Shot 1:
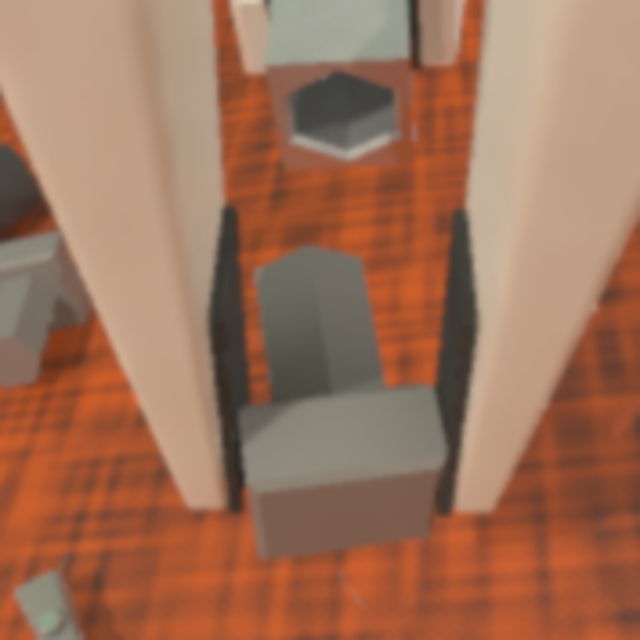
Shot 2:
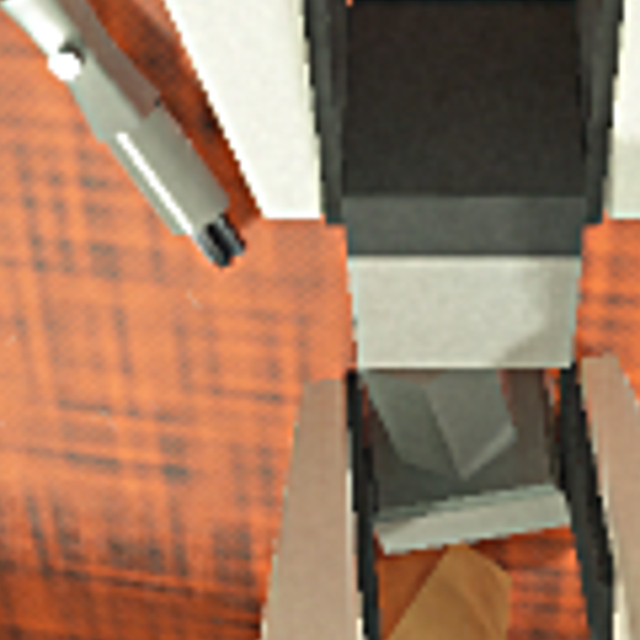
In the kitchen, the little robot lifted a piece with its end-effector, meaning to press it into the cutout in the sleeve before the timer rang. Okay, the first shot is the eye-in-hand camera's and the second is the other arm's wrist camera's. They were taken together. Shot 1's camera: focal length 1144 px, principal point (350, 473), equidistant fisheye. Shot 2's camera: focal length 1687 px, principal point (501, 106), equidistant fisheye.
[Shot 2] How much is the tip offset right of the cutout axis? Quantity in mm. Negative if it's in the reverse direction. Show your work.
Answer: Tip at (417, 320), cutout at (464, 269)
Gap along the axis ≈ 20.5 mm
Pushed straight in, it lands at (411, 198)
Its miss has a component of 50.9 px left
Scale that way ≈ 11.5 px/mm
Offset = 50.9 / 11.5 = 4.4 mm
Answer: -4.4
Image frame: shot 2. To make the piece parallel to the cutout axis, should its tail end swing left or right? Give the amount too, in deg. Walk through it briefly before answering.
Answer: Tip at (417, 320)
30 mm back along its center line: (468, 453)
If it were straight, that would be at (424, 460)
The difference has a component of 43.6 px right
At about 8.84 px/mm, that's 43.6 / 8.84 = 4.9 mm
Its tail end leans asin(4.9 / 30) = 9° that way, so its tip points left
Answer: Left, 9°
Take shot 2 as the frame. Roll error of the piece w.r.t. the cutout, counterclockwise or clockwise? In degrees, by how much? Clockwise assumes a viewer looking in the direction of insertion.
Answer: Clockwise, 5°
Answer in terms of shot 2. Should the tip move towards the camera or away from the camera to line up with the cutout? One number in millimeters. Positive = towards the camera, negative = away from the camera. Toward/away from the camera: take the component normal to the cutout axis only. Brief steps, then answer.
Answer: Shot 2: tip at (417, 320), cutout at (464, 269)
Shot 1: tip at (308, 281), cutout at (343, 116)
Let g be the gap along the axis, d the offset away from shot 2's camera, and s the offset to the right in shot 2
s ≈ -4.4 mm
In shot 2 it looks 5.1 mm out along the axis: 0.55 g - 0.83 d - 0.02 s = 5.1
In shot 1 it looks 20.3 mm out along the axis: 0.72 g + 0.69 d - 0.05 s = 20.3
Solving: g = 20.6 mm, d = 7.6 mm
Answer: 7.6
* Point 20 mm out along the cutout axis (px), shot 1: (340, 239)
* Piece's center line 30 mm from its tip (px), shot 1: (345, 501)
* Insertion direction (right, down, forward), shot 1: [0.01, -0.90, 0.44]
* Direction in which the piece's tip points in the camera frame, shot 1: [-0.15, -0.89, 0.42]
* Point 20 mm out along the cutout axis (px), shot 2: (465, 384)
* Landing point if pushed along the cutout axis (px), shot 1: (313, 157)
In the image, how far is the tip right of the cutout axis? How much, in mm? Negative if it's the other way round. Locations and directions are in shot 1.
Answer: -3.8
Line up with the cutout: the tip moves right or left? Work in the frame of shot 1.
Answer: Right
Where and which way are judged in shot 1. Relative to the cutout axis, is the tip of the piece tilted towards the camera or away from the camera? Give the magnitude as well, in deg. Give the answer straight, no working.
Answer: 0°
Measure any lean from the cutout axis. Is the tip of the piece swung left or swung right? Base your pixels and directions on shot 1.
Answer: It's swung left.
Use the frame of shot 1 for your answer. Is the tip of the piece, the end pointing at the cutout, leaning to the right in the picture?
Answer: No
